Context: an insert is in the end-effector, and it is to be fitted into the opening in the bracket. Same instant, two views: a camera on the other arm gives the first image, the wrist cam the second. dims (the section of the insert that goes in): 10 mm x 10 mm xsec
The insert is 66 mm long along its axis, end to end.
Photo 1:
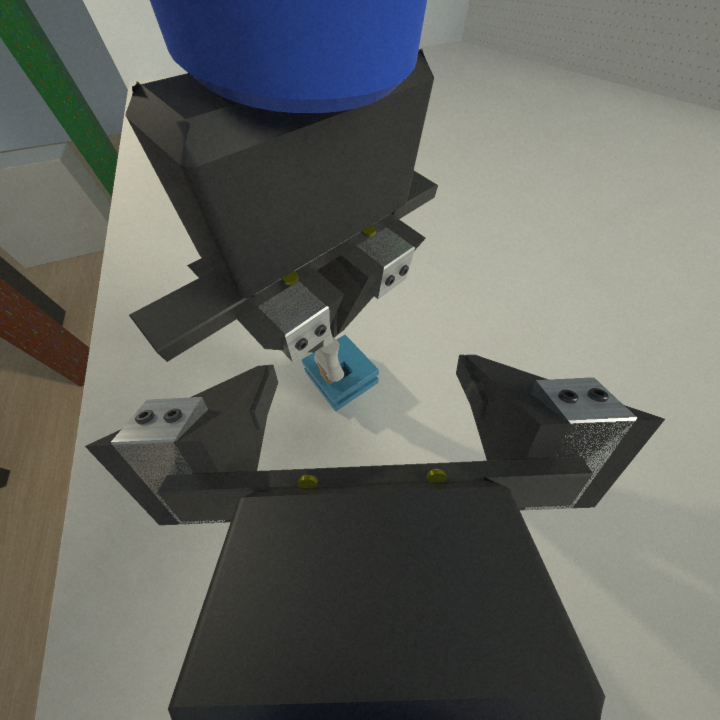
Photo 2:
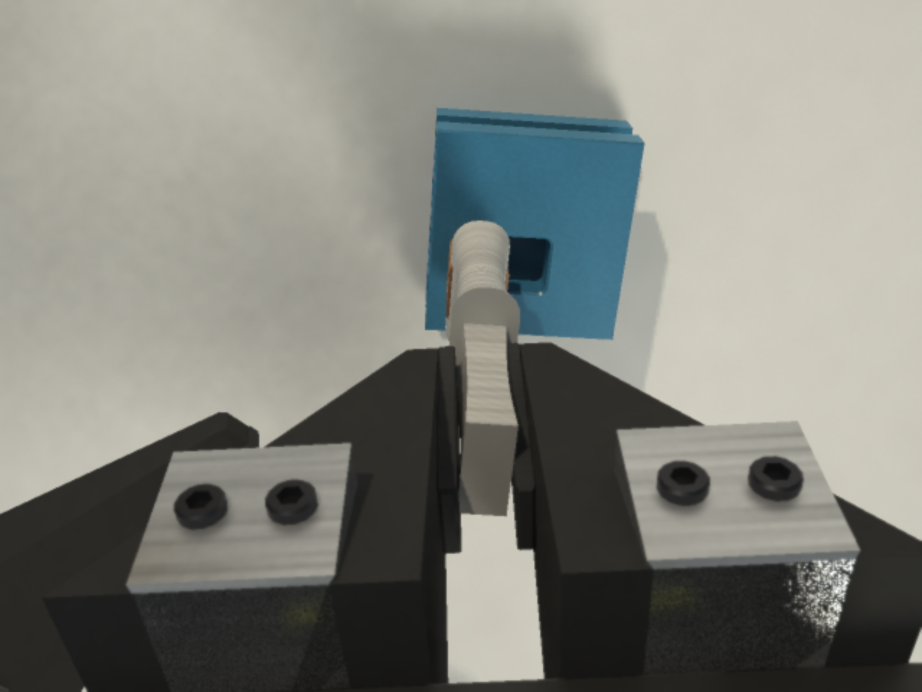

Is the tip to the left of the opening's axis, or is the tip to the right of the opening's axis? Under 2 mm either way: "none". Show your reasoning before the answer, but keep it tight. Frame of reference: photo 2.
Tip at (475, 264), opening at (519, 265)
Gap along the axis ≈ 1.1 mm
Pushed straight in, it lands at (475, 262)
Its miss has a component of 43.0 px to the left
Scale that way ≈ 5.45 px/mm
Offset = 43.0 / 5.45 = 7.9 mm
So: Left
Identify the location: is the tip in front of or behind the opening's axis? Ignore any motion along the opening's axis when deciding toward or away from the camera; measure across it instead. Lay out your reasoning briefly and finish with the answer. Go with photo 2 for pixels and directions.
Photo 2: tip at (475, 264), opening at (519, 265)
Photo 1: tip at (331, 375), opening at (341, 370)
Let g be the gap along the axis, d the offset away from photo 2's camera, and s the offset to the right in photo 2
s ≈ -7.9 mm
In photo 2 it looks -2.0 mm out along the axis: 0.38 g + 0.92 d + 0.06 s = -2.0
In photo 1 it looks -2.5 mm out along the axis: 0.55 g - 0.61 d + 0.56 s = -2.5
Solving: g = 1.1 mm, d = -2.1 mm
So: In front
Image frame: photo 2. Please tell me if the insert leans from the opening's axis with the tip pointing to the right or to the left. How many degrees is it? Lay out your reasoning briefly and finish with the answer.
Tip at (475, 264)
50 mm back along its center line: (483, 403)
If it were straight, that would be at (490, 403)
The difference has a component of 7.6 px to the left
At about 7.48 px/mm, that's 7.6 / 7.48 = 1.0 mm
Its tail end leans asin(1.0 / 50) = 1° that way, so its tip points to the right
So: Right, 1°
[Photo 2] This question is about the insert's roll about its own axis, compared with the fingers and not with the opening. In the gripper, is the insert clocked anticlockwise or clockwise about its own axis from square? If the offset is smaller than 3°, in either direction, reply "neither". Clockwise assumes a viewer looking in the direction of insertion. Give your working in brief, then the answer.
Across its tip, its midline runs from (449, 262) to (501, 266)
Square in the fingers, that would run from (449, 265) to (501, 263)
So it's rolled about 8° clockwise
So: Clockwise
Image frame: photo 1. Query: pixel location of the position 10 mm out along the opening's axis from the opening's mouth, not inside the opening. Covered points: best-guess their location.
(340, 361)
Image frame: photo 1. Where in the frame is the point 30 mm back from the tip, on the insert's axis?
(324, 347)
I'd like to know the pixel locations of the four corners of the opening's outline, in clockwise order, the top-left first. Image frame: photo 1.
(330, 369), (343, 360), (353, 371), (339, 380)
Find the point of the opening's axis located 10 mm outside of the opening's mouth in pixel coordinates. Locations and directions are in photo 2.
(524, 287)
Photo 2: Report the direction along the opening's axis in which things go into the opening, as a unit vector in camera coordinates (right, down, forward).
[-0.03, -0.45, 0.89]
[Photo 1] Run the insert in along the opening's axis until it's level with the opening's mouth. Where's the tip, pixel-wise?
(331, 376)
